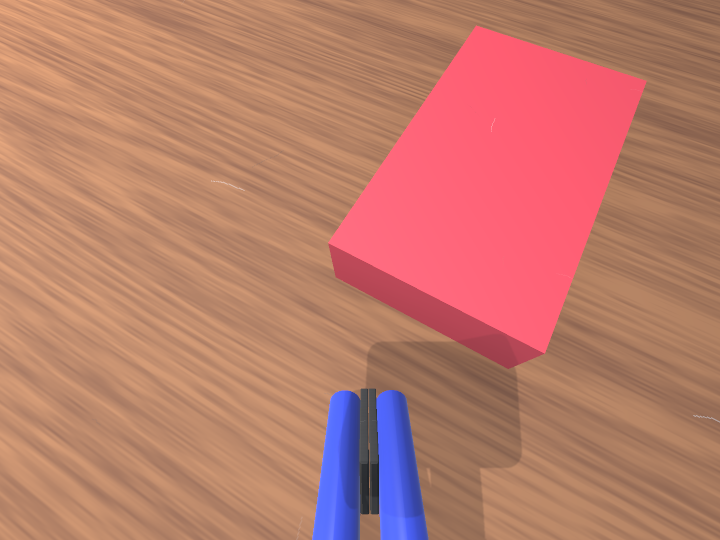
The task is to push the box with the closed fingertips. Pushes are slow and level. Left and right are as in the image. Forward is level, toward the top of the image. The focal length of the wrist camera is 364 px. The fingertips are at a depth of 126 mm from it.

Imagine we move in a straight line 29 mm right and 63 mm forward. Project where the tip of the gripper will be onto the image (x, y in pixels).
[438, 248]

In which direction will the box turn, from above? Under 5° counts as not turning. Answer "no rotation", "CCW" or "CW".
no rotation

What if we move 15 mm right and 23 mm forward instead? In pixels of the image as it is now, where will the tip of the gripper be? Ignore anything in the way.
[407, 343]
